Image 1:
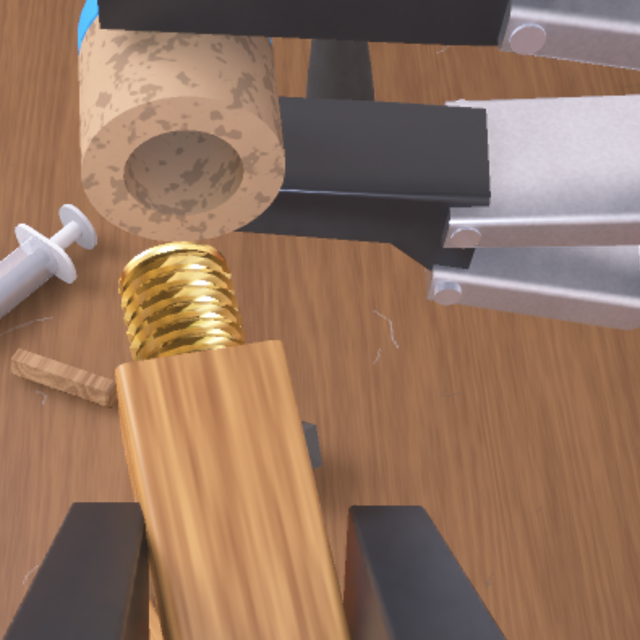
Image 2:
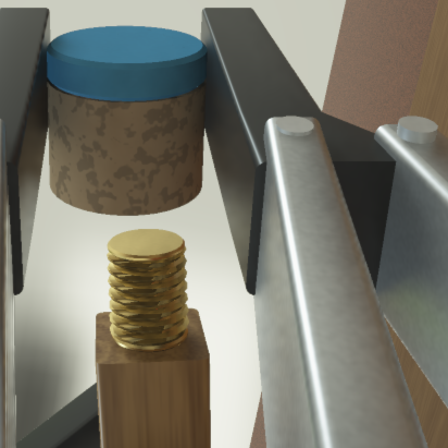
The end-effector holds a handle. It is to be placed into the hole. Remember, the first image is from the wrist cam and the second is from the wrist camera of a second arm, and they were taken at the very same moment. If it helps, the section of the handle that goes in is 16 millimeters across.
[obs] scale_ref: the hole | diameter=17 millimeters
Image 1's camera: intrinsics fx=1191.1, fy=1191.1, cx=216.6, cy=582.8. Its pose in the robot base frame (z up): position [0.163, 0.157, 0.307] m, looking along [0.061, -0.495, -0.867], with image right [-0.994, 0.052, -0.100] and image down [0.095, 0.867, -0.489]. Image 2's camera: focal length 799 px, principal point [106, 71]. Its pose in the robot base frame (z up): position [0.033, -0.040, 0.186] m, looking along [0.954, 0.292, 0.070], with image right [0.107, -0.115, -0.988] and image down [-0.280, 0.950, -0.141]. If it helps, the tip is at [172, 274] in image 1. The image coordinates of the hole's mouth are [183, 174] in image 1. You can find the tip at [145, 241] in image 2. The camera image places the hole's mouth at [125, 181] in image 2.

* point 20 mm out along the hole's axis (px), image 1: [191, 291]
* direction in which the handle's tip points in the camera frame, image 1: [-0.19, -0.92, 0.34]
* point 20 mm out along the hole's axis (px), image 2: [125, 275]
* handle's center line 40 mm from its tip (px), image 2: [153, 428]
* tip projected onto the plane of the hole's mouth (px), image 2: [146, 176]
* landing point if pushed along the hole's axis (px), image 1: [167, 195]
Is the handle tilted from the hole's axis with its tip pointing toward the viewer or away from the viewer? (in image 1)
toward
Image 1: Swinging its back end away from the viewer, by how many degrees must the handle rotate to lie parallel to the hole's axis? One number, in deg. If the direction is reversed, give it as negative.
-3
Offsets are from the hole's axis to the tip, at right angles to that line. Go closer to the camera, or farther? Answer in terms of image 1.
Closer.
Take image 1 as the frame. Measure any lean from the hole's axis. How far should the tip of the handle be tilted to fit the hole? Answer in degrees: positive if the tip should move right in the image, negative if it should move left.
+8°
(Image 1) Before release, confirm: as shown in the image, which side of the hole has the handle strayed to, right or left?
Left
